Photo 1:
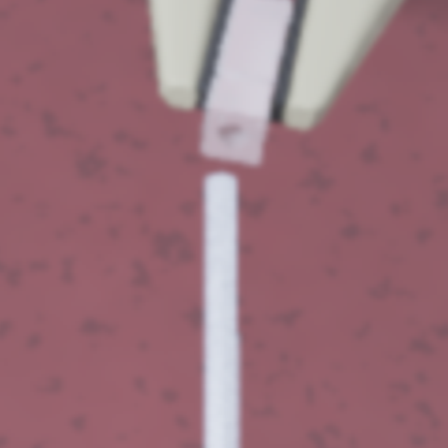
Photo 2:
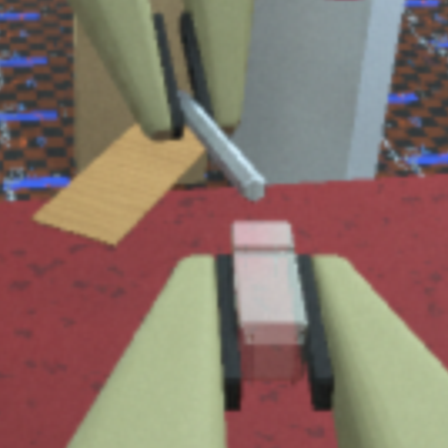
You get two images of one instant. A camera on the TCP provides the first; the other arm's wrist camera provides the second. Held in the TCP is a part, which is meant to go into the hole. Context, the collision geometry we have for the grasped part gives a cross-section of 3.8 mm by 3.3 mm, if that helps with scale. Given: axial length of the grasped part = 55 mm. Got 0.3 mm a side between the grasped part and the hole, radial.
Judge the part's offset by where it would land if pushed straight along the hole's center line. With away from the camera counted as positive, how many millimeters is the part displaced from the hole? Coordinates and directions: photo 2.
-3.1 mm
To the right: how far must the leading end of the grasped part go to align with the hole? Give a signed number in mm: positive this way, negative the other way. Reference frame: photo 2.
-0.4
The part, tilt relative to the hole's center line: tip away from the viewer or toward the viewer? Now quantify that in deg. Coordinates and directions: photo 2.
8° toward
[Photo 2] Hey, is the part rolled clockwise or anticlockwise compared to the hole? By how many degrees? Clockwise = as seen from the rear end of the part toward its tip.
Hard to tell from this view: probably between 23° clockwise and 9° anticlockwise. A closer look or another angle would help.
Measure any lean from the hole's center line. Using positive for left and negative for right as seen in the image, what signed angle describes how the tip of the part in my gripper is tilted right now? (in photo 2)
-13°
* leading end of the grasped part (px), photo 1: [220, 181]
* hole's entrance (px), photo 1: [232, 136]
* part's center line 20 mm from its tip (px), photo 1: [221, 328]
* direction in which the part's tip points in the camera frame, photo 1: [0.02, -0.94, 0.33]
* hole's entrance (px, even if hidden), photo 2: [259, 250]
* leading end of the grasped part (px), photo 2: [254, 190]
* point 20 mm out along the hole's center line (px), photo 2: [250, 179]
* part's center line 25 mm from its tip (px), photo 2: [214, 141]
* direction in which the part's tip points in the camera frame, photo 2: [0.19, 0.35, -0.92]
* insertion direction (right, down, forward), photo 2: [0.00, 0.51, -0.86]
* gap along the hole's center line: 10.8 mm
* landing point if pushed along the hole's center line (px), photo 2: [259, 230]
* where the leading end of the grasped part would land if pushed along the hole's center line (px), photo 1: [235, 119]
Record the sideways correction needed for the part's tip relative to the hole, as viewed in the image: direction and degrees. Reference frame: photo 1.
Right, 12°
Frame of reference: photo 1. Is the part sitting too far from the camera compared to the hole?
No
